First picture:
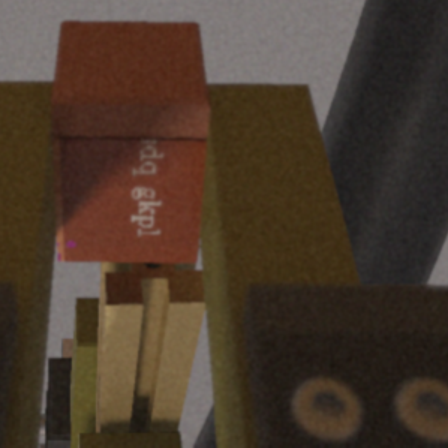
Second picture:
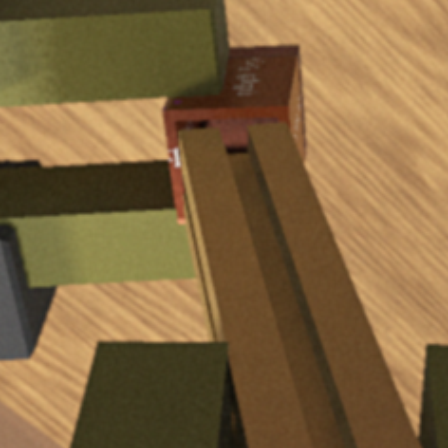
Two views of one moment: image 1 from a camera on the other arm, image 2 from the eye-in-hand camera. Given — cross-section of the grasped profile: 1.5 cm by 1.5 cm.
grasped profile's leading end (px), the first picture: [152, 259]
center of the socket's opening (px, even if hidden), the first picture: [127, 214]
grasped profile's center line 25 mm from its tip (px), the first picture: [143, 333]
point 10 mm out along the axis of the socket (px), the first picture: [126, 263]
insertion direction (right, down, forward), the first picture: [0.01, -0.82, -0.57]
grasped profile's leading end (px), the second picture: [235, 175]
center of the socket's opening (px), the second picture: [231, 167]
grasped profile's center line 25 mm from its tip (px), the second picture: [261, 265]
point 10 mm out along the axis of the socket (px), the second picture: [224, 197]
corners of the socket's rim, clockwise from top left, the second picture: [174, 121], [278, 117], [286, 211], [187, 214]
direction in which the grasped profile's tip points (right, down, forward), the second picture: [-0.19, -0.57, 0.80]
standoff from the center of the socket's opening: 11.5 mm
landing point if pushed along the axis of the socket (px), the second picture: [243, 142]
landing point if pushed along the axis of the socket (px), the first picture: [154, 204]
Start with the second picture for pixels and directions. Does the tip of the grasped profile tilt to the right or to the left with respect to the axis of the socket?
left
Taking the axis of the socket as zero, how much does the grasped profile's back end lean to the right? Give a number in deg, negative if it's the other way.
13
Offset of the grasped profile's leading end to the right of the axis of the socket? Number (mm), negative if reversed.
0.8
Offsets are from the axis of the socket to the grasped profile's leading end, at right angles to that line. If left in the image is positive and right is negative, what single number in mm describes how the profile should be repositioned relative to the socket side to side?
+0.8 mm
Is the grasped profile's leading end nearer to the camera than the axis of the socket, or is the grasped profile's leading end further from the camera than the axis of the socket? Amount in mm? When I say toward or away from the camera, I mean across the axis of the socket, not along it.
4.5 mm nearer
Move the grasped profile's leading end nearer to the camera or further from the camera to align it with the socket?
further
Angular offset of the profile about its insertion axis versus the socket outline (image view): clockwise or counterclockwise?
clockwise
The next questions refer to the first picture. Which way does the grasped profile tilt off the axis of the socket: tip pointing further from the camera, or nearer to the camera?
nearer
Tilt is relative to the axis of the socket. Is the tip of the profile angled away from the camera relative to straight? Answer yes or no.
no
